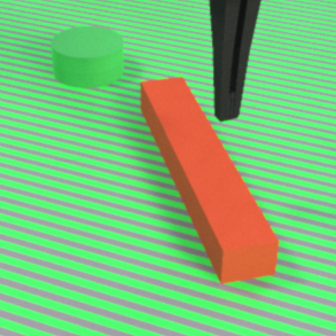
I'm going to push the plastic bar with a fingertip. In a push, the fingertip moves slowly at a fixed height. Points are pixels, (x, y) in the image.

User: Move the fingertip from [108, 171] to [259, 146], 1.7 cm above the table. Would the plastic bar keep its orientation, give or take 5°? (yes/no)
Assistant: no
